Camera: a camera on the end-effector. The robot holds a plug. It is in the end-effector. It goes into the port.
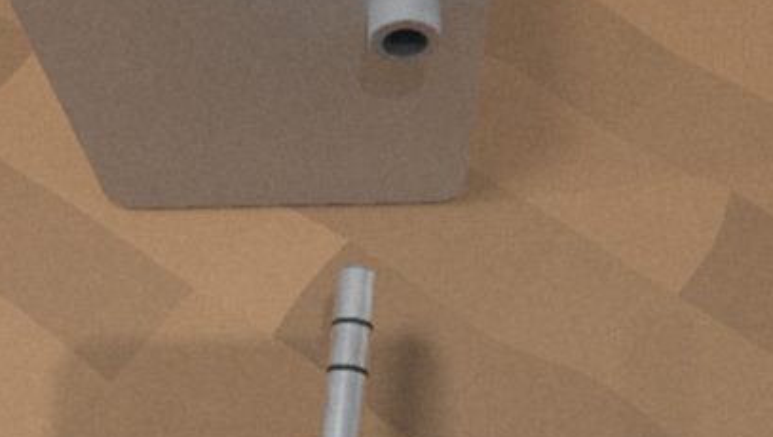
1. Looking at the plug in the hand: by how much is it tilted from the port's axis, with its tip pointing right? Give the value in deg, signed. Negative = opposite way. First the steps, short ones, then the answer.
Tip at (358, 270)
20 mm back along its center line: (345, 392)
If it were straight, that would be at (359, 392)
The difference has a component of 14.2 px left
At about 6.64 px/mm, that's 14.2 / 6.64 = 2.1 mm
Its back end leans asin(2.1 / 20) = 6° that way, so its tip points right
Answer: 6

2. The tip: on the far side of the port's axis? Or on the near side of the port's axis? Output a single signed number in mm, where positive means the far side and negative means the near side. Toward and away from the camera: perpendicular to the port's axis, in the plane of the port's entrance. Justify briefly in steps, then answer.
Tip at (358, 270), port at (405, 42)
Gap along the axis ≈ 23.1 mm
Pushed straight in, it lands at (357, 142)
Its miss has a component of 97.4 px to the far side
Scale that way ≈ 3.77 px/mm
Offset = 97.4 / 3.77 = 25.8 mm
Answer: 25.8
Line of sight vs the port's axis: 54°
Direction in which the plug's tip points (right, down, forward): [0.11, -0.95, 0.31]
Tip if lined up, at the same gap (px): (408, 188)
